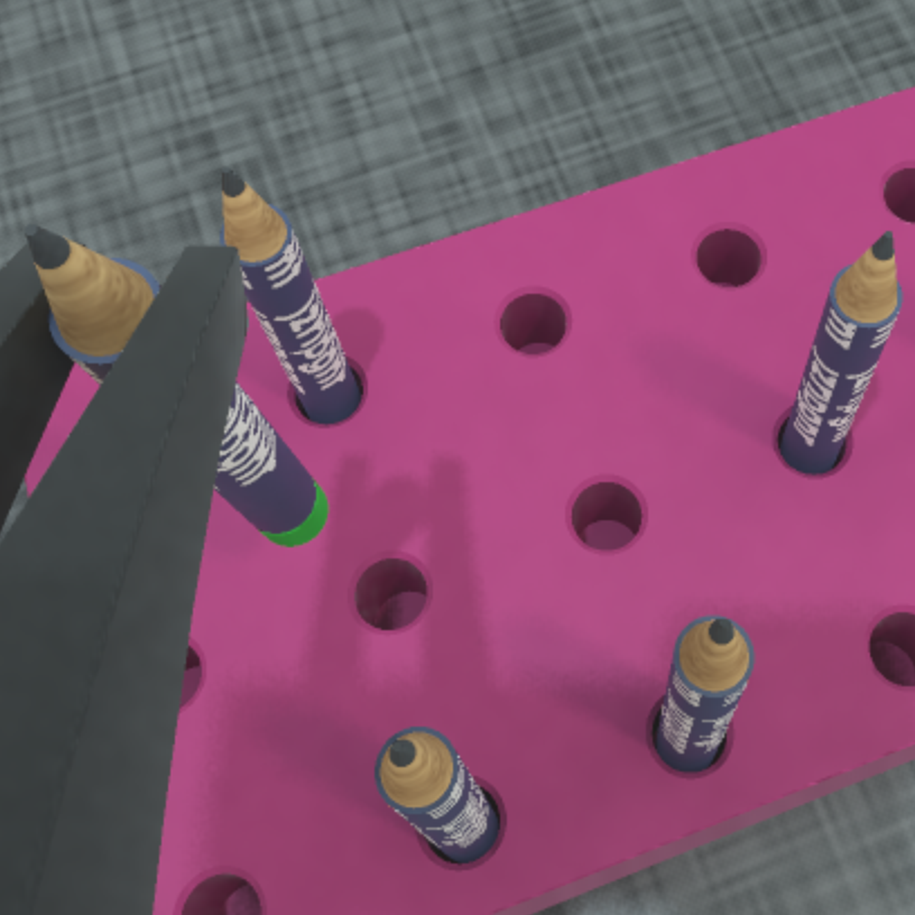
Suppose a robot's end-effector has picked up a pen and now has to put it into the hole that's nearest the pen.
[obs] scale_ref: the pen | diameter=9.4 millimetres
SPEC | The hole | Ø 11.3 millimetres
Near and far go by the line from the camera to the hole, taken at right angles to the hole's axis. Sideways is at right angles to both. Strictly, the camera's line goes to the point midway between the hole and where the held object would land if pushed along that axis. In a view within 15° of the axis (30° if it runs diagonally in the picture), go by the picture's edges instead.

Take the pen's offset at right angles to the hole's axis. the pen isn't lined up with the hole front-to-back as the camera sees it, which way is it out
back, away from the camera
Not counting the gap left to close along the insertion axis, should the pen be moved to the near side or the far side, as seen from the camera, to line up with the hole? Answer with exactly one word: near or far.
near
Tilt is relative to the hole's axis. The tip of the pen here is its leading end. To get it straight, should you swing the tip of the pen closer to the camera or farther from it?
closer
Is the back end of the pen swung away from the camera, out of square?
No
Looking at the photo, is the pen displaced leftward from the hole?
Yes
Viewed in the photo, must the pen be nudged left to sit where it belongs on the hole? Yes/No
No
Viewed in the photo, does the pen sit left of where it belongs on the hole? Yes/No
Yes
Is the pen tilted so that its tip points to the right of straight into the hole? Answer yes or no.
yes
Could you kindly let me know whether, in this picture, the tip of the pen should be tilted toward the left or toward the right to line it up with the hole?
The tip should be tilted toward the left.
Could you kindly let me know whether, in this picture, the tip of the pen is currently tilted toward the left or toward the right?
The tip is tilted toward the right.
